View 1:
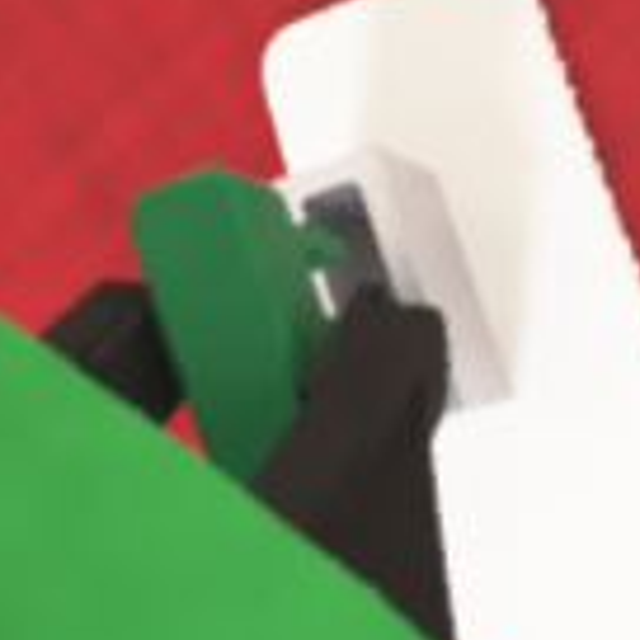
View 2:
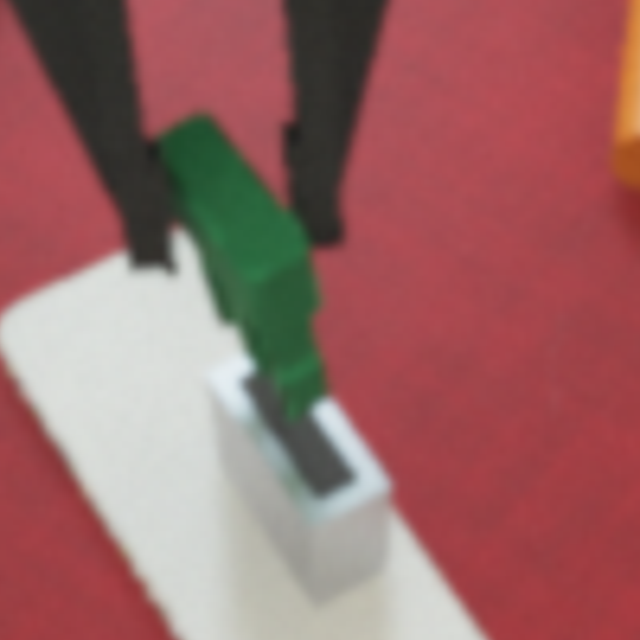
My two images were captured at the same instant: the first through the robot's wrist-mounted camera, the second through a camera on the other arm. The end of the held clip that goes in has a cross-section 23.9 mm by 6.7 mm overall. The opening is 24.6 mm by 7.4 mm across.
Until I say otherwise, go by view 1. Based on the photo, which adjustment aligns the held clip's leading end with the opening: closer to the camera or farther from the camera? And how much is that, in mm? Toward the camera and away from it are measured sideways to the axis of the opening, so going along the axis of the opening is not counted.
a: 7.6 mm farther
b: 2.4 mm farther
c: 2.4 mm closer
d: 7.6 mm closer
b

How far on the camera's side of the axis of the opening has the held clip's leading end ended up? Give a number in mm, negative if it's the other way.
2.4

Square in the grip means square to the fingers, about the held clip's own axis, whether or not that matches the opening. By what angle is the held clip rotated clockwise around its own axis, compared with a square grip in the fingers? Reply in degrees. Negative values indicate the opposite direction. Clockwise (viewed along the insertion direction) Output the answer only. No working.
-23.2

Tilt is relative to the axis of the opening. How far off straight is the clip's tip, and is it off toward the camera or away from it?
6.8°, away from the camera

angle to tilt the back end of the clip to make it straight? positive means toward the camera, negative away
-6.8°

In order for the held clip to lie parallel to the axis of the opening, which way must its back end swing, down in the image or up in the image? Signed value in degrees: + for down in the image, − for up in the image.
-0.8

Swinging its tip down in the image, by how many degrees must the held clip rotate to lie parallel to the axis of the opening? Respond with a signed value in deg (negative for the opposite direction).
0.8
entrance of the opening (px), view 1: (362,294)
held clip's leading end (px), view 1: (348,349)
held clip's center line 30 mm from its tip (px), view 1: (260,356)
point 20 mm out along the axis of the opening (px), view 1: (292,284)
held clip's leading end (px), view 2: (273,357)
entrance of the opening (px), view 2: (297,429)
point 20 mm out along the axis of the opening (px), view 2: (292,350)
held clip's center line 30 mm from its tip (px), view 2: (235,225)
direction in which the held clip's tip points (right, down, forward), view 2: [0.15, 0.38, 0.91]
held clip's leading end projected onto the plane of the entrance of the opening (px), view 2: (275,397)
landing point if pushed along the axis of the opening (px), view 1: (381,350)
